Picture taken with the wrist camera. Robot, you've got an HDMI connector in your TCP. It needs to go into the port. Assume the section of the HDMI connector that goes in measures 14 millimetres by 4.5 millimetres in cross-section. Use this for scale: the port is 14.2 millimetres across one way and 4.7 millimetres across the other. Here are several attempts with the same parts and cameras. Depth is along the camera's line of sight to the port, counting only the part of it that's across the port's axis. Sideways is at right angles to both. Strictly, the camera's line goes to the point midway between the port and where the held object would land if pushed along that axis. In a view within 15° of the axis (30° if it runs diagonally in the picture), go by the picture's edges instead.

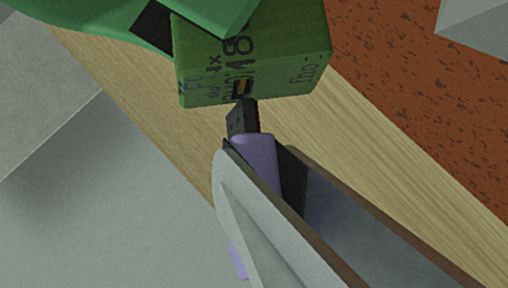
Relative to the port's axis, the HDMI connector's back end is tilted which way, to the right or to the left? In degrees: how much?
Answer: 2 deg left
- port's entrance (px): (242, 89)
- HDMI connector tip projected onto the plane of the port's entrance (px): (240, 96)

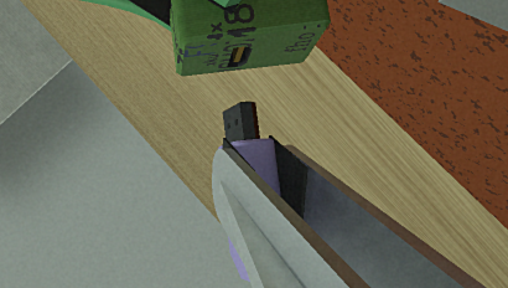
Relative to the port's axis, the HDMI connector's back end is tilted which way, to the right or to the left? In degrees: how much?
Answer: 1 deg left
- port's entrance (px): (239, 57)
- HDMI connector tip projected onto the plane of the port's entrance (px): (232, 58)

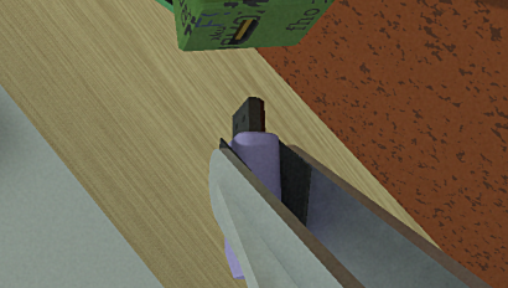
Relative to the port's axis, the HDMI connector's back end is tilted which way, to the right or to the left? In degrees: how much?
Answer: 6 deg left
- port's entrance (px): (244, 32)
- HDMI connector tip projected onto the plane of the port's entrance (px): (237, 32)

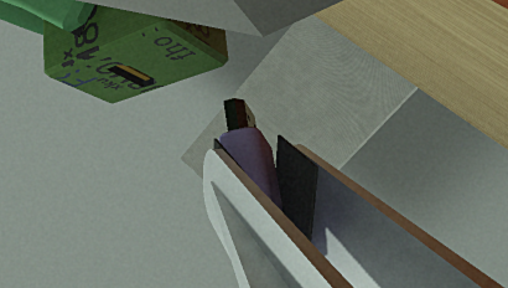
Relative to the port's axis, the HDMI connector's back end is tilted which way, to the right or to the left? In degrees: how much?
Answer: 1 deg right
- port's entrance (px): (133, 75)
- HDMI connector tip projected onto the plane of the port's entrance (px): (239, 104)

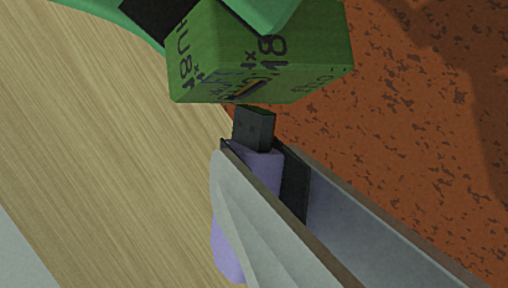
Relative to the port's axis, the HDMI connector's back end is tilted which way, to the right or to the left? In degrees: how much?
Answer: 14 deg left
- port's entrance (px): (247, 90)
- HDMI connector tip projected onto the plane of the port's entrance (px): (255, 94)

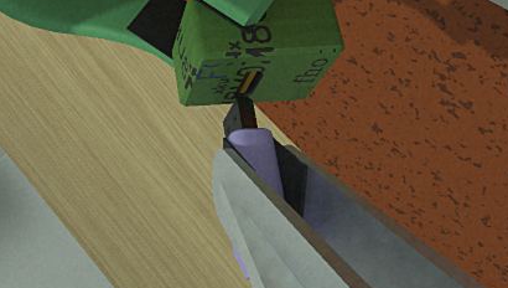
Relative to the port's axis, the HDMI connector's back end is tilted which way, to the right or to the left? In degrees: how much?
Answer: 1 deg left
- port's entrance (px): (248, 85)
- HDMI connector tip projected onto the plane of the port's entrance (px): (236, 98)

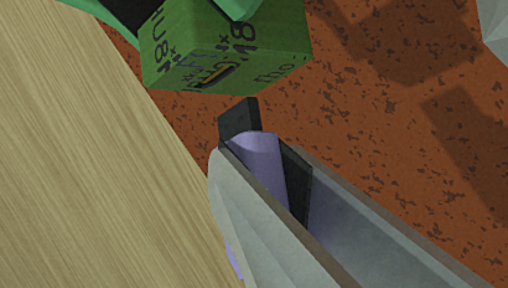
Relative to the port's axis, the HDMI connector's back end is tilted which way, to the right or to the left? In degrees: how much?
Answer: 0 deg
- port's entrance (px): (215, 77)
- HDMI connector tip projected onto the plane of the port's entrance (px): (235, 81)

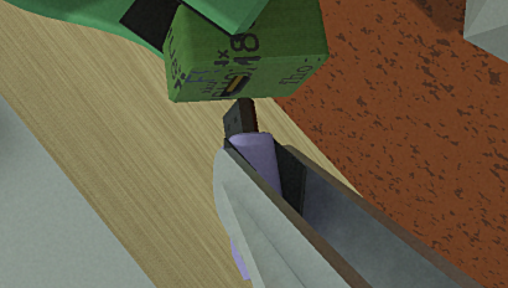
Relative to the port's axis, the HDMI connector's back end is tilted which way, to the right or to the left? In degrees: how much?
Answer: 0 deg
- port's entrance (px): (235, 86)
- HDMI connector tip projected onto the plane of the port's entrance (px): (235, 86)
